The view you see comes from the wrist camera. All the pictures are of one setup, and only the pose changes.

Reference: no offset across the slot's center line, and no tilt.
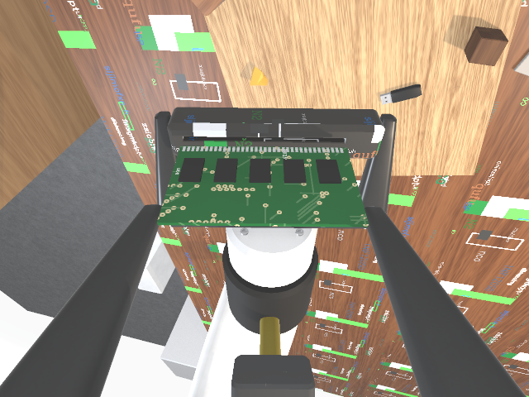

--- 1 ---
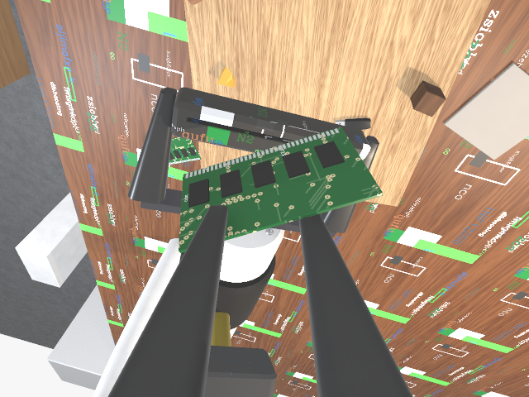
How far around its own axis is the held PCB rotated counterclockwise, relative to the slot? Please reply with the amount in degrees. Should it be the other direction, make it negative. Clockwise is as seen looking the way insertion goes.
30
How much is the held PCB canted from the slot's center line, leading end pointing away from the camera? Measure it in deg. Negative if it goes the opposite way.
2
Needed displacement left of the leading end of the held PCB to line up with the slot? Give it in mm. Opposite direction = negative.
-2.8
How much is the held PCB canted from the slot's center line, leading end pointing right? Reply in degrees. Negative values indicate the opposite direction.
-6
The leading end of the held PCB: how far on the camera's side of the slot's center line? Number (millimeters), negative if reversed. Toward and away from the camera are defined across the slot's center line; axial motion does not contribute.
1.0
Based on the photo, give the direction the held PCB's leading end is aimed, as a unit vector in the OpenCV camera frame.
[-0.15, -0.67, 0.73]
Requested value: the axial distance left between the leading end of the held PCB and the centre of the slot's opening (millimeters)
13.3 mm

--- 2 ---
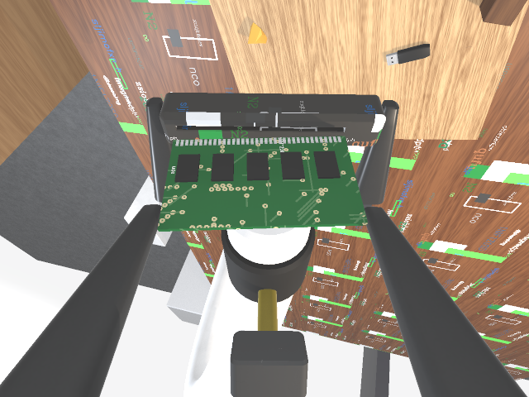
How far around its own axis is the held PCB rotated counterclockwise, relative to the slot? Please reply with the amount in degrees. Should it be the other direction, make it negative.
0
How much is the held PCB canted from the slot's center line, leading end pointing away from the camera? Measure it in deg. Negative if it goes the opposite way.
0
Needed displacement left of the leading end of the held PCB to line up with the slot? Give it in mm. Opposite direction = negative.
-0.1
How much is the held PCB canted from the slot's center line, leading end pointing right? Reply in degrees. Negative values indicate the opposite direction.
-3
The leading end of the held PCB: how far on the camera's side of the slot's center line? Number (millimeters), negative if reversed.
-0.1
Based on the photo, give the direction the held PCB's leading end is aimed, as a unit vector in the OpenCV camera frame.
[-0.04, -0.81, 0.59]
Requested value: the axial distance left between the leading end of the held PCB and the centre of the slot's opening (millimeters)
6.1 mm

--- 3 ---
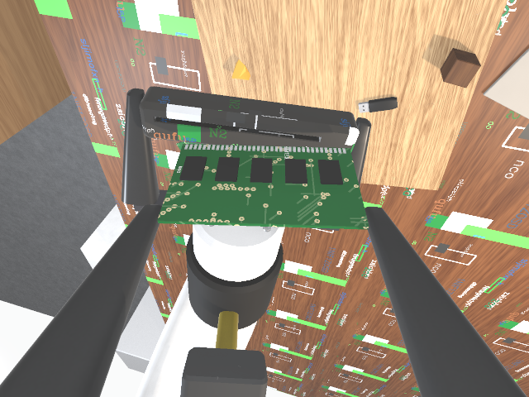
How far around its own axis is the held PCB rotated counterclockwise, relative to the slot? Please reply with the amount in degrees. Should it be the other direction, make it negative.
7
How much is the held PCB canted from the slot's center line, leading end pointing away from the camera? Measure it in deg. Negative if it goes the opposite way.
-1
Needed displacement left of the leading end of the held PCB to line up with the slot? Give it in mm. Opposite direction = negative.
12.7
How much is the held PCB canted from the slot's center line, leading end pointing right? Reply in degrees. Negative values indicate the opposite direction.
1
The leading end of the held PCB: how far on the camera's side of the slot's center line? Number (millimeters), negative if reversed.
-3.3
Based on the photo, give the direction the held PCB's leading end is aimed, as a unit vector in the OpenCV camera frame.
[0.03, -0.72, 0.69]
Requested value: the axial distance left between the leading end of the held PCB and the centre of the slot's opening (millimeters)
7.2 mm

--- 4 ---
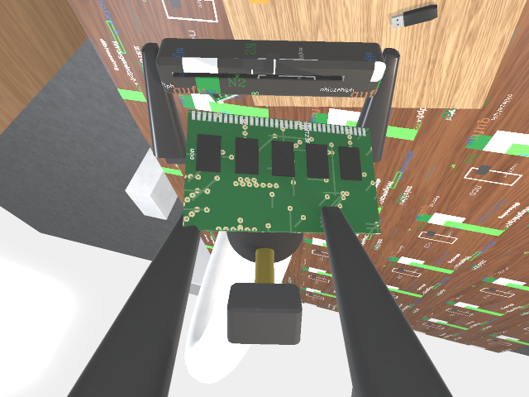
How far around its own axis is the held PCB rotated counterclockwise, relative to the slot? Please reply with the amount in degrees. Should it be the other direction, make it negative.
-13
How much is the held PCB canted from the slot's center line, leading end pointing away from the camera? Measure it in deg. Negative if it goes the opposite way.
-17
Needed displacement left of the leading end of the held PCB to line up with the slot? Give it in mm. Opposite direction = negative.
11.3
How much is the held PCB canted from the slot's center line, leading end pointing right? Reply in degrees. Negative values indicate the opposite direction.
-2
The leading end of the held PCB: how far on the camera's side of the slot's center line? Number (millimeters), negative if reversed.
-0.3
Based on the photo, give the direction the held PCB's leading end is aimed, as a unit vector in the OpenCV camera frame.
[-0.02, -0.97, 0.25]
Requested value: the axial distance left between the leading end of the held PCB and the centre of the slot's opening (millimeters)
26.1 mm

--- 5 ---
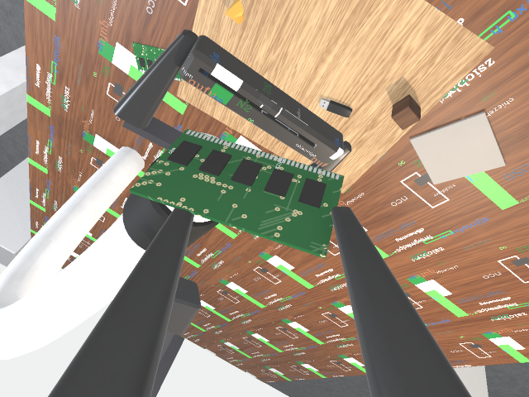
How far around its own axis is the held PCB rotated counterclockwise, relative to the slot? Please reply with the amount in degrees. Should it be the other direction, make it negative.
31
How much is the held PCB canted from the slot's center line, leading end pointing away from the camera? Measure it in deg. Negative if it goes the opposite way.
9
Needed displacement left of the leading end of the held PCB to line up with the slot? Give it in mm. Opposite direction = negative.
3.4
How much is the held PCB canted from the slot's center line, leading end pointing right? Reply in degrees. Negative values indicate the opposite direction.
13
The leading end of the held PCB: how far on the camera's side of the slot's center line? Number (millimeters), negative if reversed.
6.3
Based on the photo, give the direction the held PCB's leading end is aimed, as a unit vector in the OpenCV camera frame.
[0.31, -0.65, 0.69]
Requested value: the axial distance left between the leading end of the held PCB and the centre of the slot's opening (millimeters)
35.2 mm

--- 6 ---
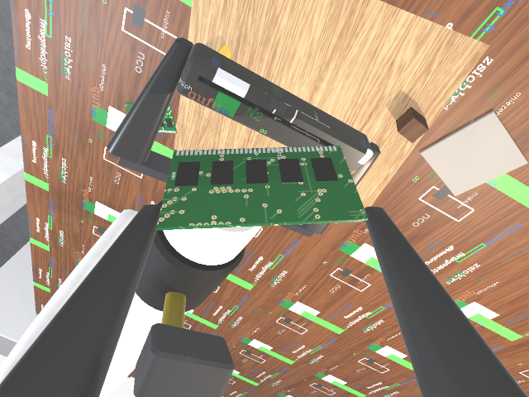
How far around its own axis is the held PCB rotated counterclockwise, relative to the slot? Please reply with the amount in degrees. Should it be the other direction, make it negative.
29
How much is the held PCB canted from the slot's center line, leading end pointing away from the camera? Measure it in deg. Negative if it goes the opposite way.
1
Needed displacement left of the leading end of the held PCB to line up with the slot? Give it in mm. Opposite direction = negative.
-8.2
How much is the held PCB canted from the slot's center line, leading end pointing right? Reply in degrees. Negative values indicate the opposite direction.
-4
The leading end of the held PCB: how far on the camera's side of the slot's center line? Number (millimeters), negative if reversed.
-8.6
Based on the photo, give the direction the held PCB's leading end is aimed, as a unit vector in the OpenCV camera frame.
[-0.06, -0.70, 0.71]
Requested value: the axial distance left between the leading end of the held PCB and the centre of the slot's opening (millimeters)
12.1 mm

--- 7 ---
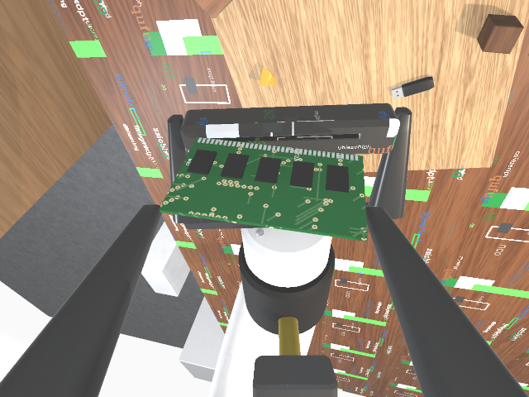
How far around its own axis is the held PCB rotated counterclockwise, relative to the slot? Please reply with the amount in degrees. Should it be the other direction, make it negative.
-3
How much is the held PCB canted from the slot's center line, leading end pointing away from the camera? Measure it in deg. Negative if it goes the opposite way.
-1
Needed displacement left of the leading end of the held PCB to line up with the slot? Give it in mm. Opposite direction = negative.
0.1
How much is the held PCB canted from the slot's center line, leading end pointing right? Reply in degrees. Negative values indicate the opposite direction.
10
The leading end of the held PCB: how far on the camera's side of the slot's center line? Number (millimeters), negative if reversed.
-0.1
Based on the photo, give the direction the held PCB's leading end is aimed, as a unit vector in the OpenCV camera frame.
[0.17, -0.72, 0.67]
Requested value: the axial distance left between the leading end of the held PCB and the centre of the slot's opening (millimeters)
6.3 mm
